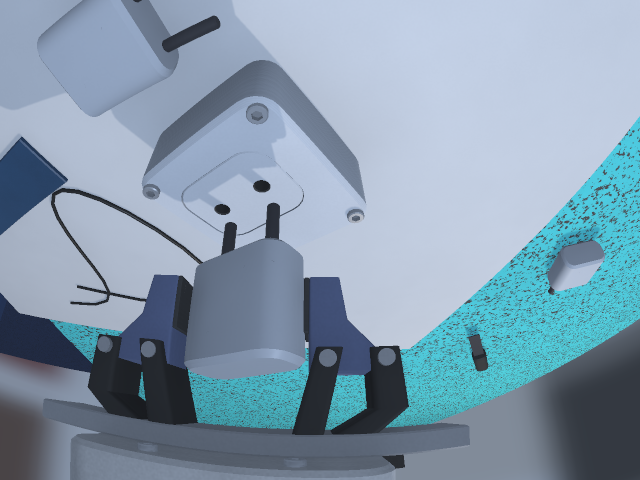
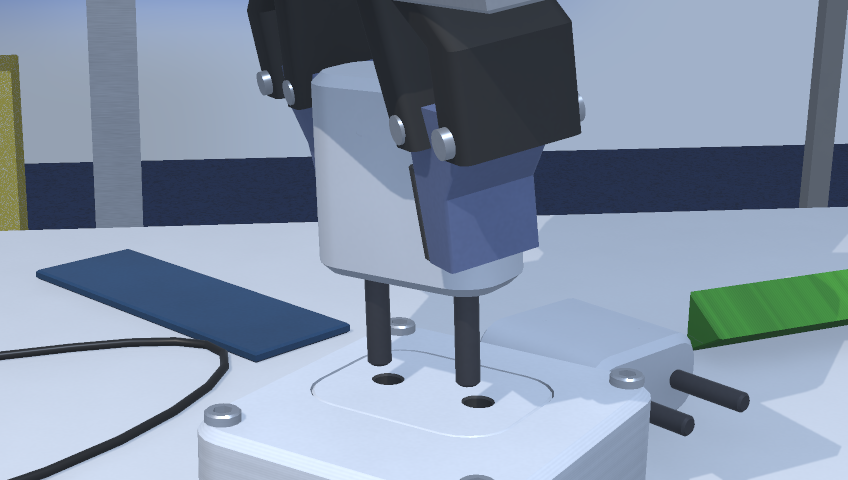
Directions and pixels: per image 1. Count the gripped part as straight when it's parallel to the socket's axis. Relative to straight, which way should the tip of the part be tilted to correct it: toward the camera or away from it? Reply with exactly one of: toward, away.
away

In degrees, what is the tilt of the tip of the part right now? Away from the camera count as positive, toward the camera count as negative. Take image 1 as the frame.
-3°

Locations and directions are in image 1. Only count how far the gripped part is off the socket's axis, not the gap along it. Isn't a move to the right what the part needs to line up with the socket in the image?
No

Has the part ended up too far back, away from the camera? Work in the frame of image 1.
Yes

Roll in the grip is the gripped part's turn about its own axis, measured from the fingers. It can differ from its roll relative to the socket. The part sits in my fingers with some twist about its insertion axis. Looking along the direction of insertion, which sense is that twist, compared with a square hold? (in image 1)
Counterclockwise

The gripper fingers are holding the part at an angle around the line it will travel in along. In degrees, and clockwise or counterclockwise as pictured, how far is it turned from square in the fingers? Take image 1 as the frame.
30 degrees, counterclockwise

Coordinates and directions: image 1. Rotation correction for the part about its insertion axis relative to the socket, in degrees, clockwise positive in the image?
-3
